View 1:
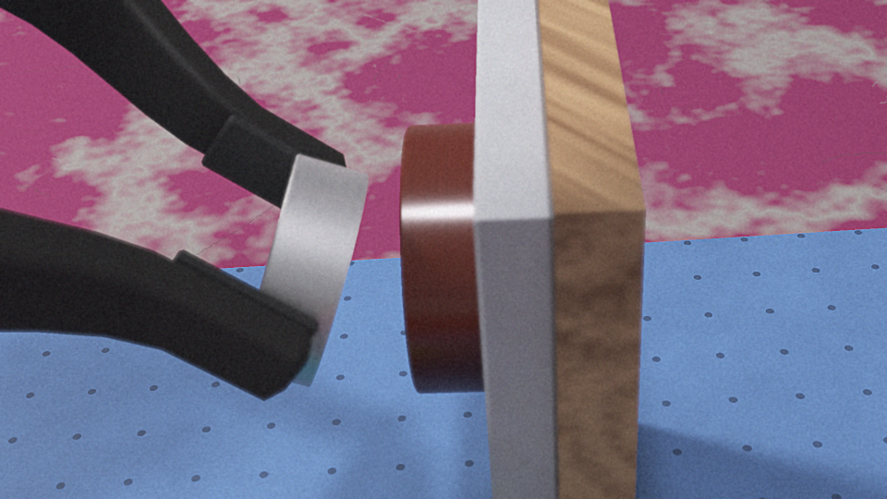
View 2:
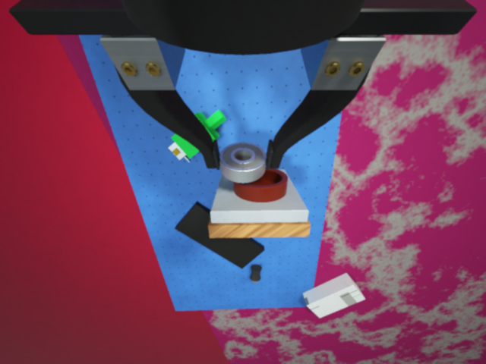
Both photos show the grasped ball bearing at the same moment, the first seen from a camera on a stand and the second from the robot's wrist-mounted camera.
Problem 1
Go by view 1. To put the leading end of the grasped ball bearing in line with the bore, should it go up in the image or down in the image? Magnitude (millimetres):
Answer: Up, 2.9 mm

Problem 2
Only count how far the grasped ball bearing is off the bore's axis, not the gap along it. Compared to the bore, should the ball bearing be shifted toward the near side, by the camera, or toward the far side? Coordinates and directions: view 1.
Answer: Toward the far side, 15.7 mm.

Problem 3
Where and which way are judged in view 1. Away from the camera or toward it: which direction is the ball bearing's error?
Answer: Toward the camera.

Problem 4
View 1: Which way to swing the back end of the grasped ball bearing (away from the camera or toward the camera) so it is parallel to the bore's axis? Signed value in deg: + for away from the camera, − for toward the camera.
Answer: +13

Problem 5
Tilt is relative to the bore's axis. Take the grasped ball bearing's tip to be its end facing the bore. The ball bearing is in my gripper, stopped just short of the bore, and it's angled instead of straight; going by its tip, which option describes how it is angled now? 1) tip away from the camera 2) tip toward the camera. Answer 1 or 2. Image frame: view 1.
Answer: 1

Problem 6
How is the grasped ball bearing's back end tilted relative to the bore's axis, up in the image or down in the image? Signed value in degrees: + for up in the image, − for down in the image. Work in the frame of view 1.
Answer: +17

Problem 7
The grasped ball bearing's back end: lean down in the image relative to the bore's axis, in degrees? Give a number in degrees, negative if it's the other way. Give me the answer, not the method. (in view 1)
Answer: -17
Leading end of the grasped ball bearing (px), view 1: [337, 279]
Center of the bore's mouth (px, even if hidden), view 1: [414, 259]
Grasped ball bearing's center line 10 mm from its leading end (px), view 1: [276, 263]
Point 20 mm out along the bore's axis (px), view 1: [297, 263]
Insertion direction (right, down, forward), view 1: [1.00, -0.04, -0.07]
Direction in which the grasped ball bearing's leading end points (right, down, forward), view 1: [0.95, 0.27, 0.14]
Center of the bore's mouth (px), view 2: [260, 175]
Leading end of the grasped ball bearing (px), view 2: [243, 166]
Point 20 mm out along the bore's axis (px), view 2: [260, 152]
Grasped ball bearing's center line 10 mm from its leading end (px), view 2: [243, 156]
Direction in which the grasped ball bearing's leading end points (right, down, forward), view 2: [0.00, 0.69, 0.72]
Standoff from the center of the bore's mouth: 10.7 mm
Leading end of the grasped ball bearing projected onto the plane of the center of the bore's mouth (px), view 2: [243, 179]
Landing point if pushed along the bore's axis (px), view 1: [405, 277]

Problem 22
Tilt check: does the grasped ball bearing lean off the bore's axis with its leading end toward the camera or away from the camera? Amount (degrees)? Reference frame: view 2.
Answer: Away, 21°

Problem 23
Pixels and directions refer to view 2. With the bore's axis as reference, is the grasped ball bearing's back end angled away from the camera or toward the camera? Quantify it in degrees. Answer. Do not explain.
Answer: Toward, 21°
